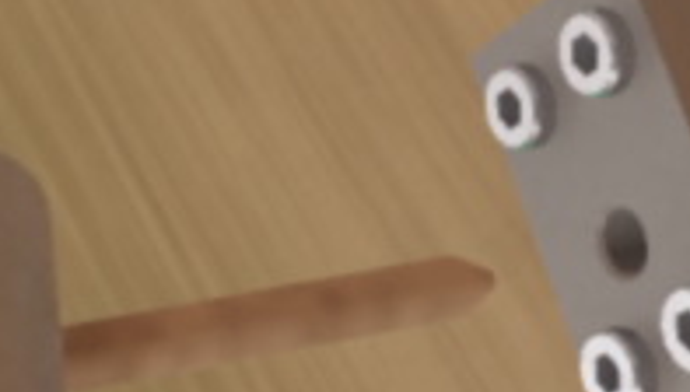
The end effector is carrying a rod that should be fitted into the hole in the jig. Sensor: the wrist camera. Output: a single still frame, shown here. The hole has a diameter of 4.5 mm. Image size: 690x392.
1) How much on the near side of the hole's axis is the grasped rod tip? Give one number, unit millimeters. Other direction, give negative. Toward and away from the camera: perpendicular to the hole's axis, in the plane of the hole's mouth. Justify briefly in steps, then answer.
Leading end at (490, 279), hole at (621, 242)
Gap along the axis ≈ 9.9 mm
Pushed straight in, it lands at (618, 256)
Its miss has a component of 5.4 px to the far side
Scale that way ≈ 9.83 px/mm
Offset = 5.4 / 9.83 = 0.5 mm
Answer: -0.5
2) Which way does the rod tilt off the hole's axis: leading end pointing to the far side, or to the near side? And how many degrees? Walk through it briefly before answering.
Leading end at (490, 279)
20 mm back along its center line: (201, 334)
If it were straight, that would be at (216, 330)
The difference has a component of 17.5 px to the far side
At about 8.09 px/mm, that's 17.5 / 8.09 = 2.2 mm
Its tail end leans asin(2.2 / 20) = 6° that way, so its leading end points to the near side
Answer: 6° to the near side
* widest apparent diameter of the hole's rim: 69 px
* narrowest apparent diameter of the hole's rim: 43 px
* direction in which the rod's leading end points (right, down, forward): [0.95, -0.14, 0.26]
